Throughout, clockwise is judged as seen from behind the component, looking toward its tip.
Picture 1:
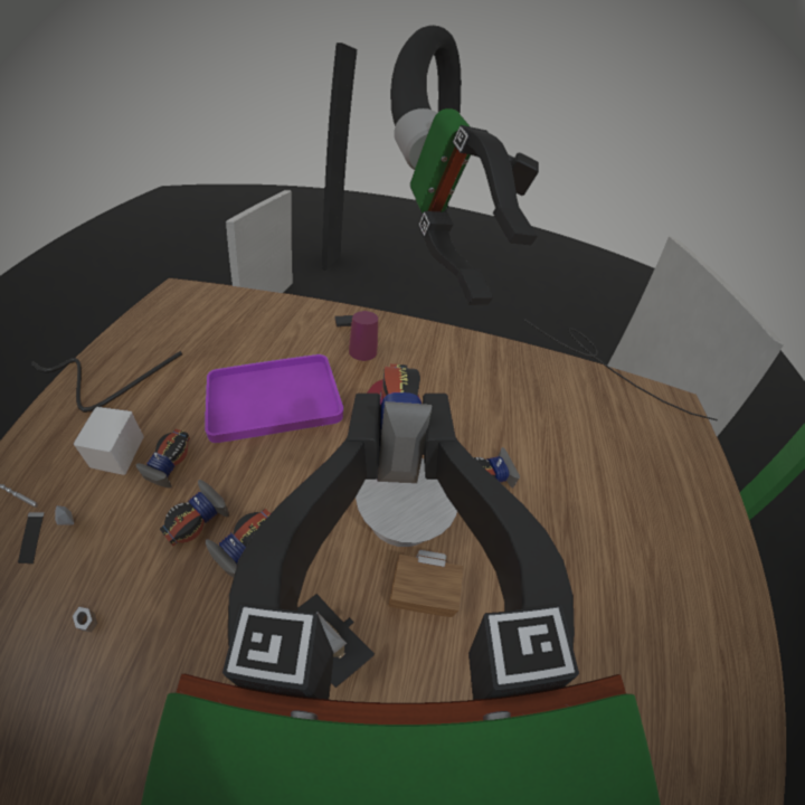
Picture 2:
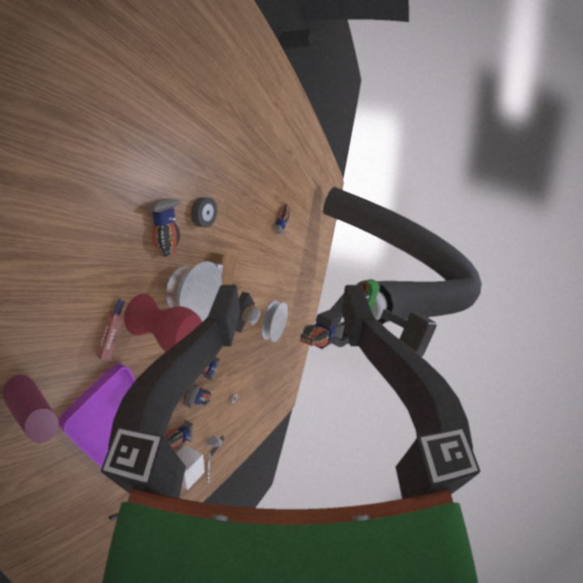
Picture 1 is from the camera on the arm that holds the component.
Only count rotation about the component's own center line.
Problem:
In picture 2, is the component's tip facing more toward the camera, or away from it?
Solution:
toward
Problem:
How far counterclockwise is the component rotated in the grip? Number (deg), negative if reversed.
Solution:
-6.5
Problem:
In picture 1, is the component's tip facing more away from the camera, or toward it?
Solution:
away
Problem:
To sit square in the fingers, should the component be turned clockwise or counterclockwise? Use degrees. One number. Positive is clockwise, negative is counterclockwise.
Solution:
-6.5
